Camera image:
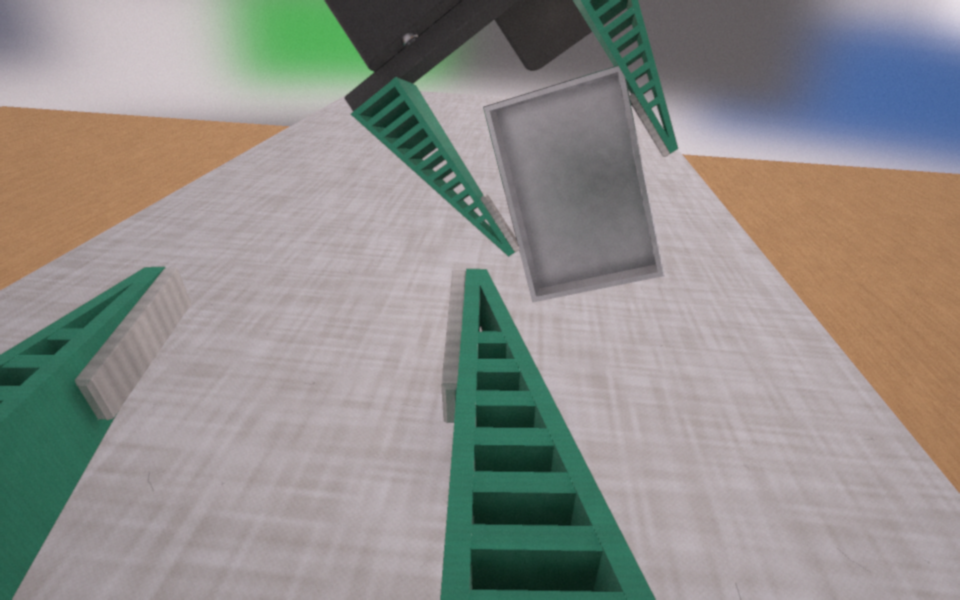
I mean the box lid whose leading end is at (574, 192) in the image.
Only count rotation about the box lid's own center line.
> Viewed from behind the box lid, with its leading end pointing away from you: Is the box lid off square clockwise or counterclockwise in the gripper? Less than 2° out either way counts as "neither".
Counterclockwise
